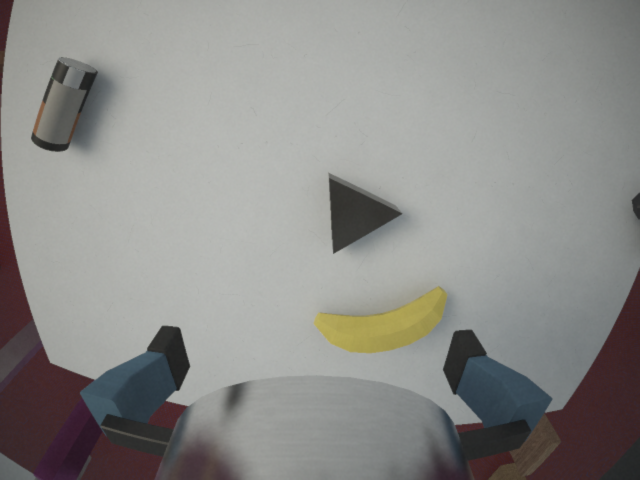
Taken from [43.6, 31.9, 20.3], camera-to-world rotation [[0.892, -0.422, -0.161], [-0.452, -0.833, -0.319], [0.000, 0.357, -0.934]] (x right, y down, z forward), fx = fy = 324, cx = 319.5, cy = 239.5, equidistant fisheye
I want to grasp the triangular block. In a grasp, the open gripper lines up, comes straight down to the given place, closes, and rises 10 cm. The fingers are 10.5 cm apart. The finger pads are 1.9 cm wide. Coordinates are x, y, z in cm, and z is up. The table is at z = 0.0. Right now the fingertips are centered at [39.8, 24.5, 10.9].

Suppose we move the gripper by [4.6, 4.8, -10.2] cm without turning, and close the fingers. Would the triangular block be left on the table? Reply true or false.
true

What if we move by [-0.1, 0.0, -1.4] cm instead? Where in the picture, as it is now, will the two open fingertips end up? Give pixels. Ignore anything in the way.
[195, 327] and [436, 331]

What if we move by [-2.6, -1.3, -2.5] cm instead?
[181, 348] and [389, 356]

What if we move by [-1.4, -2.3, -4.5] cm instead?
[220, 334] and [409, 337]

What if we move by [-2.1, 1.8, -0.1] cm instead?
[127, 327] and [384, 340]

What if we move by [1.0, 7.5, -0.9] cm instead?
[107, 168] and [399, 162]

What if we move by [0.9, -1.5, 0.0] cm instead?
[224, 368] and [474, 364]

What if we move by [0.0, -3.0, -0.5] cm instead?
[231, 388] and [458, 385]

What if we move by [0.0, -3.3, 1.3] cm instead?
[226, 422] and [471, 416]
